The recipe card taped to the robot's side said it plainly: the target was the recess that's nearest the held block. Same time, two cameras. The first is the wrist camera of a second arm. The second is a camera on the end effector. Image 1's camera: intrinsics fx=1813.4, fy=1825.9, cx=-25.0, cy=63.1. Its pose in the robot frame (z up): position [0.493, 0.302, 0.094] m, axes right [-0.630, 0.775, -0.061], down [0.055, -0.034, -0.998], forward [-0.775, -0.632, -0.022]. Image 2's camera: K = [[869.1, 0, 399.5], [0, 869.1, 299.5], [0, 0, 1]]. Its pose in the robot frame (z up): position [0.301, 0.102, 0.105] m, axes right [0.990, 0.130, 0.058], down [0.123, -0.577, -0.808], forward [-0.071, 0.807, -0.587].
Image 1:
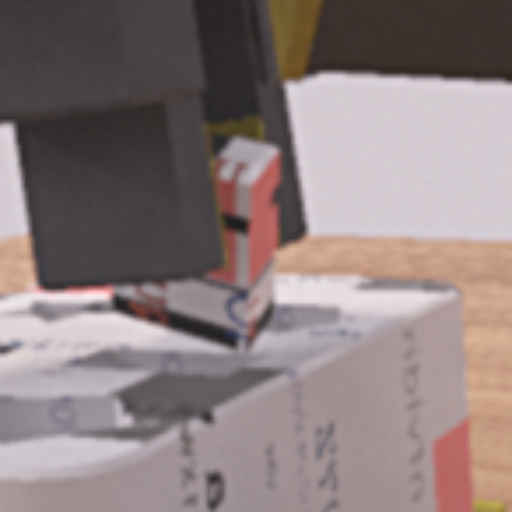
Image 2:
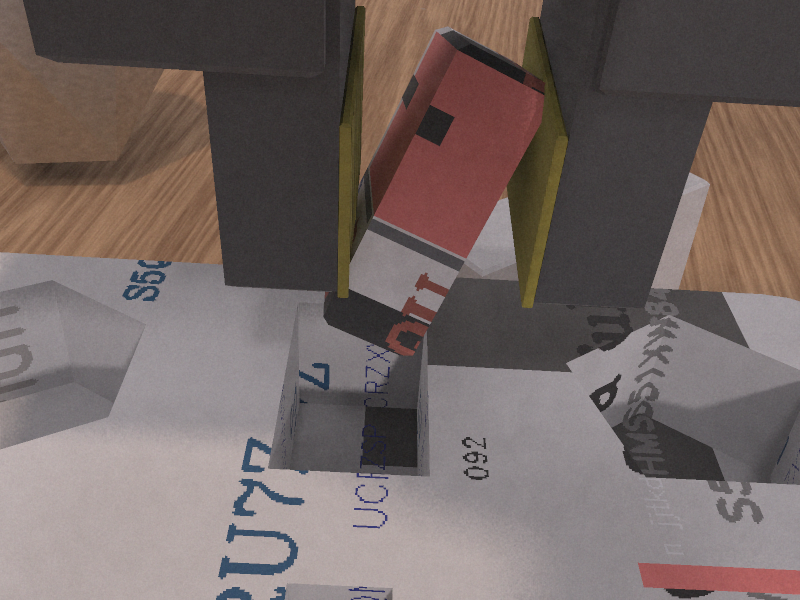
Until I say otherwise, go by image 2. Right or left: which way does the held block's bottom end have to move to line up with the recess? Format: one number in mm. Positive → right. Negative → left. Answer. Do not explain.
-0.3

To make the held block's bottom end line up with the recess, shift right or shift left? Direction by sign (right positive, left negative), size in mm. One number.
-0.3

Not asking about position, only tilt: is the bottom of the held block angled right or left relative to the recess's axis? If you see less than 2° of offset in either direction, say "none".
left

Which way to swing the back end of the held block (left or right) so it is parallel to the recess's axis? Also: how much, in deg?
23.6° left

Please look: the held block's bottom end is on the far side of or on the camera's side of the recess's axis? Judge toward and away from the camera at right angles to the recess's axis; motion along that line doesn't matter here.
far side

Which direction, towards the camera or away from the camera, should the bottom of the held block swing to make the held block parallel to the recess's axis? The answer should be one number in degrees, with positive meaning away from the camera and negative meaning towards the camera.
15.1
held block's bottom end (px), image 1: (192, 319)
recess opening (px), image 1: (162, 360)
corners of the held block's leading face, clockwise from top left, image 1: (144, 286), (265, 322), (243, 353), (120, 315)
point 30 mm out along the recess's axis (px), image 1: (149, 136)
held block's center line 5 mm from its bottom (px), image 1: (192, 288)
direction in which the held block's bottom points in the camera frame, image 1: [0.05, 0.87, 0.48]
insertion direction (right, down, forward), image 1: [0.06, 1.00, 0.02]
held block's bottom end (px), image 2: (362, 303)
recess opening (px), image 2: (356, 379)
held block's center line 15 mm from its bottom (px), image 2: (431, 171)
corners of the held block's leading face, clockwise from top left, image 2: (331, 260), (390, 286), (399, 355), (328, 324)
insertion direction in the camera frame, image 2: [-0.06, 0.81, 0.59]
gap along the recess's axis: 5.8 mm
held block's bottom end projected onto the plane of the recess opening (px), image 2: (361, 348)
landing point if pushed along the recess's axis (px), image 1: (194, 362)

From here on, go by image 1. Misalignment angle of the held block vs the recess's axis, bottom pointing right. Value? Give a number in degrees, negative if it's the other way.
-2.6

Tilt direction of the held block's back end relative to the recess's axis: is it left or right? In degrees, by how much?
2.6° right
